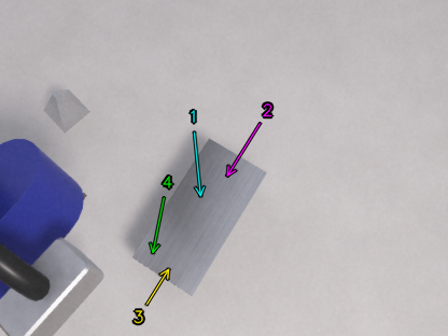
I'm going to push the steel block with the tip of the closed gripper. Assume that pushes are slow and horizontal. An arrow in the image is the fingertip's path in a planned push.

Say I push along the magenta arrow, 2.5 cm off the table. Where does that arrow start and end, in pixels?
From [260, 123] to [227, 175]

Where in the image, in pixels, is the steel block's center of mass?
[200, 219]

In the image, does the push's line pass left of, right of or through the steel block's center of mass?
Through it

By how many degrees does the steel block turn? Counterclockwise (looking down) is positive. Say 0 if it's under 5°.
0
